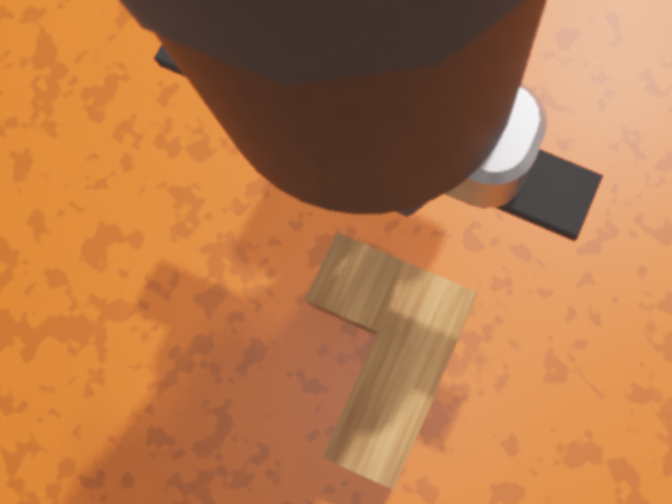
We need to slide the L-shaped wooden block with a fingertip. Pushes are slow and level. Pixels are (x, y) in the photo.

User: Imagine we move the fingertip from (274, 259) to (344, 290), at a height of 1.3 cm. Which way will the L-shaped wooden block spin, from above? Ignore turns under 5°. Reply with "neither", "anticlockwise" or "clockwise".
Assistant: clockwise
